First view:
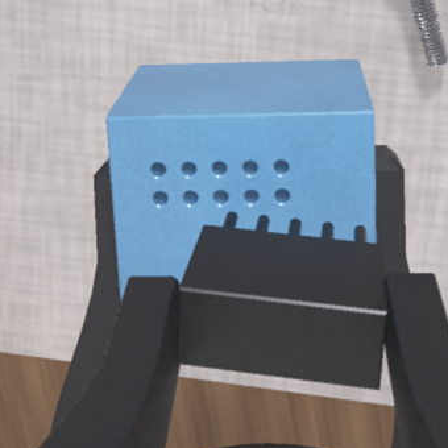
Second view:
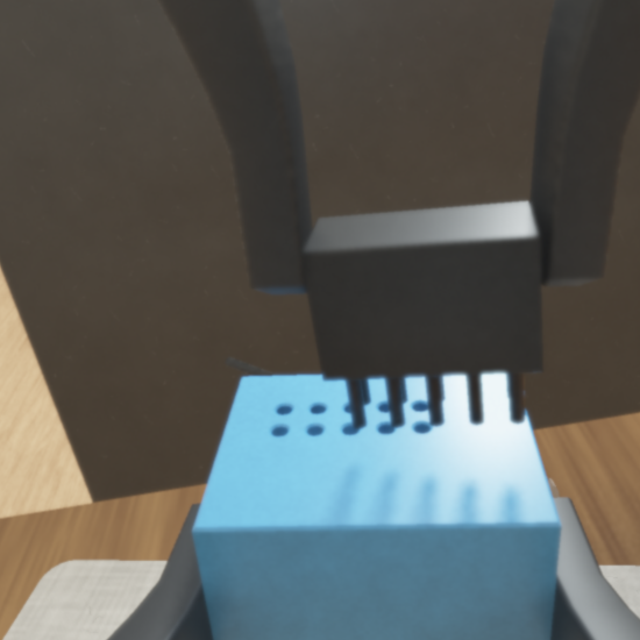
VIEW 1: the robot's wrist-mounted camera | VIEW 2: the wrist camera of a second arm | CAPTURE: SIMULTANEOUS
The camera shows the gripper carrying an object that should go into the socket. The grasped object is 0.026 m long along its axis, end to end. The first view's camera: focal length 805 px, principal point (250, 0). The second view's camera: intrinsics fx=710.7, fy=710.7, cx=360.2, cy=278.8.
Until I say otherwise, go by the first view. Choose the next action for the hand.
Swing the object's rear end 5° to the right, pivoting on its leading end. Twist it 5° anticlockwise, as seen from its rear end. Shift the object 12.8 mm to the left and 5.3 mm nearer to the camera. Then push it straight in.
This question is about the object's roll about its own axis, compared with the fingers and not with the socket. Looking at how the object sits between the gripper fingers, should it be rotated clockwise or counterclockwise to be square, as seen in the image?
Counterclockwise
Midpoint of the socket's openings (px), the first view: (220, 183)
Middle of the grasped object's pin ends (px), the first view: (294, 238)
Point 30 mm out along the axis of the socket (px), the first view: (200, 282)
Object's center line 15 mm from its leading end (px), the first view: (286, 290)
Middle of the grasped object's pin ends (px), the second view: (437, 410)
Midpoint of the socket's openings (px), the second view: (351, 417)
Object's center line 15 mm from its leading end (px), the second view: (427, 310)
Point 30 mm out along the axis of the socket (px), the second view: (338, 225)
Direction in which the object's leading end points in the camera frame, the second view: [0.13, 0.90, 0.42]
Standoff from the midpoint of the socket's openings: 6.0 mm
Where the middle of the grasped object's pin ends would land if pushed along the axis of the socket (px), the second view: (437, 446)
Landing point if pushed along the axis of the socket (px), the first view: (294, 221)
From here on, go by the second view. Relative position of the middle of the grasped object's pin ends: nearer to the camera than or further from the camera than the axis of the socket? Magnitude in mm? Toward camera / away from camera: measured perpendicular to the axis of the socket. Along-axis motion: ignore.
6.9 mm nearer
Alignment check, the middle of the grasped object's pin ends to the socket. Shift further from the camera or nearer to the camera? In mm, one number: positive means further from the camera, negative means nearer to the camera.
6.9
